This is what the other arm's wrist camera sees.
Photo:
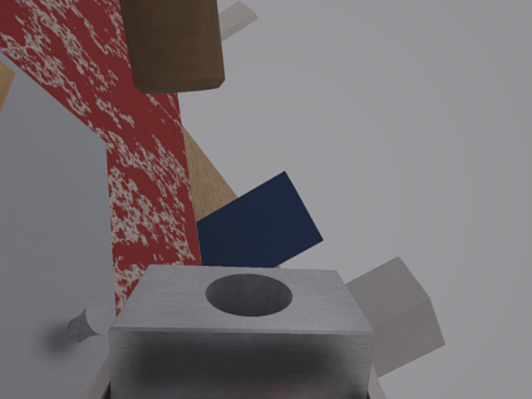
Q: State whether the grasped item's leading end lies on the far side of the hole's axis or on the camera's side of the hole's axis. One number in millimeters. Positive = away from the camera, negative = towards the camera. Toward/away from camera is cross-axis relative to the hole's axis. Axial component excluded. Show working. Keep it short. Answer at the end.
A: Tip at [181, 90], hole at [249, 292]
Gap along the axis ≈ 51.4 mm
Pushed straight in, it lands at [180, 274]
Its miss has a component of 18.5 px away from the camera
Scale that way ≈ 1.66 px/mm
Offset = 18.5 / 1.66 = 11.1 mm
Answer: 11.1
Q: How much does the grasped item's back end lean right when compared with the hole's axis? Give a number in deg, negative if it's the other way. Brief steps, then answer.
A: Tip at [181, 90]
10 mm back along its center line: [175, 48]
If it were straight, that would be at [182, 49]
The difference has a component of 6.1 px left
At about 4.09 px/mm, that's 6.1 / 4.09 = 1.5 mm
Its back end leans asin(1.5 / 10) = 9° that way, so its tip points right
Answer: -9
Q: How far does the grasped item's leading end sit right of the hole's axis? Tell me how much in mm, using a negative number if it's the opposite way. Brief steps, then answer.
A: Tip at [181, 90], hole at [249, 292]
Gap along the axis ≈ 51.4 mm
Pushed straight in, it lands at [180, 274]
Its miss has a component of 69.6 px left
Scale that way ≈ 3.61 px/mm
Offset = 69.6 / 3.61 = 19.3 mm
Answer: -19.3
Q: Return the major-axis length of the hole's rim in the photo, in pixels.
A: 87 px
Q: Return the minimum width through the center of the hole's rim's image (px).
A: 43 px
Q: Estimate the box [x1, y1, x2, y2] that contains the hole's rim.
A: [205, 273, 292, 316]
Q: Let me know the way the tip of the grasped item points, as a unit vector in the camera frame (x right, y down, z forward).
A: [0.08, 0.96, 0.26]
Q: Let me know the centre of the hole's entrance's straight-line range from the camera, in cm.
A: 9.8 cm
